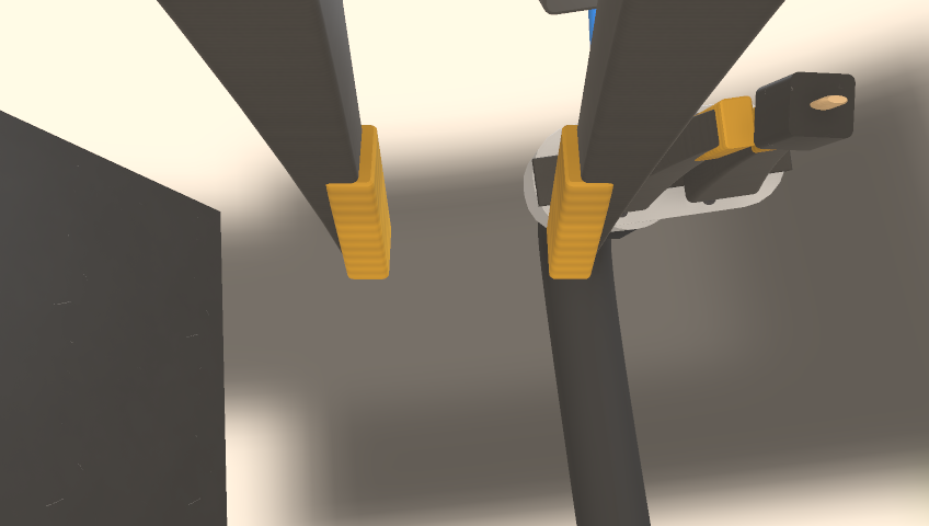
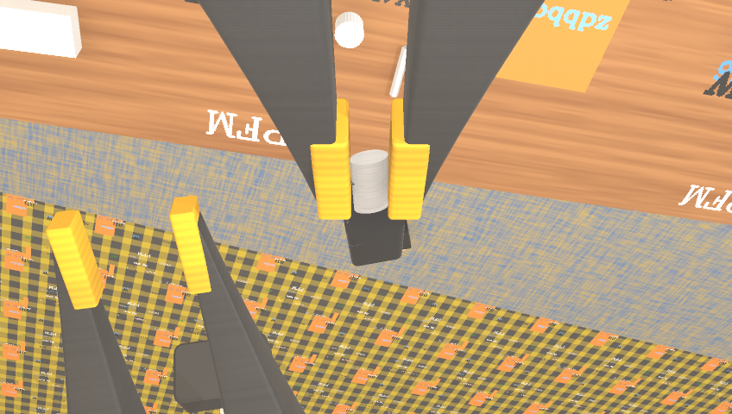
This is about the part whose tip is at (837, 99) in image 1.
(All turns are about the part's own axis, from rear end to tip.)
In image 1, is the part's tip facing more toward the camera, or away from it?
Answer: Toward
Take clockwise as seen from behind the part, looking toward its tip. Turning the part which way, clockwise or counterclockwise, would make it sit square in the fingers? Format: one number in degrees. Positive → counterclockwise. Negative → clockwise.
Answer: -10.4
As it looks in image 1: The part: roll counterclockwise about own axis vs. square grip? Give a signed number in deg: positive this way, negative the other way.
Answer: -10.4
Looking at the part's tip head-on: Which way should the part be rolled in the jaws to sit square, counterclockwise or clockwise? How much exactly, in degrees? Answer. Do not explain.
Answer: 10.4 degrees counterclockwise
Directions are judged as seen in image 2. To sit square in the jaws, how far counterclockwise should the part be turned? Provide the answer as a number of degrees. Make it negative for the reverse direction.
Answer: -10.4
